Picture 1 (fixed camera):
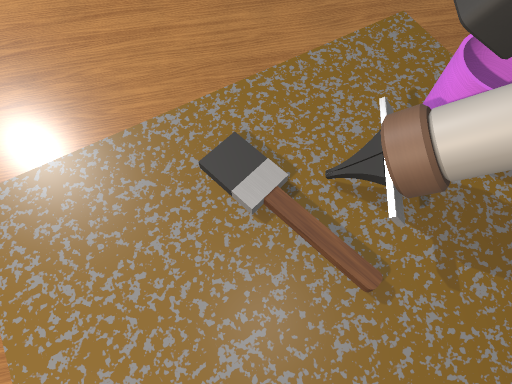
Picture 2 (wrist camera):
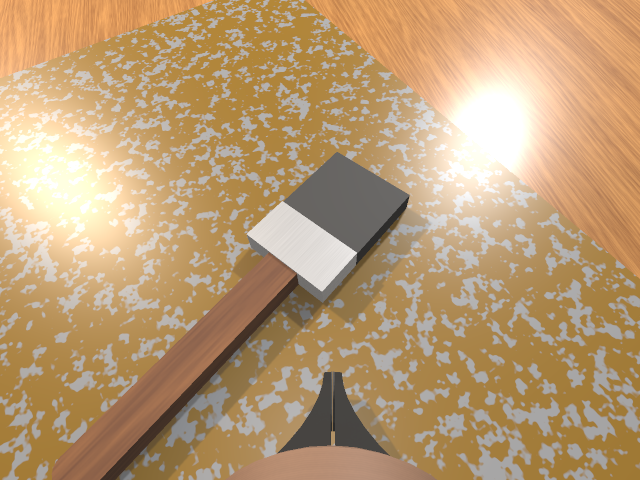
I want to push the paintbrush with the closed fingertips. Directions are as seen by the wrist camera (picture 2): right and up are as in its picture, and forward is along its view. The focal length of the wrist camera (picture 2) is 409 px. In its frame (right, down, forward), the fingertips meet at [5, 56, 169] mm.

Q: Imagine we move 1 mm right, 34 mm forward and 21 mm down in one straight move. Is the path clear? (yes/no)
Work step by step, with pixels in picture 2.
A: Path of the gripper's tip: [332, 375] to [332, 394]
Height above the table: 9 mm to -31 mm
After 7 mm, a finger hits the table at [332, 383].
Answer: no

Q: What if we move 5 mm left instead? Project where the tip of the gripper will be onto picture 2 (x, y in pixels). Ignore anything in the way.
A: [321, 375]
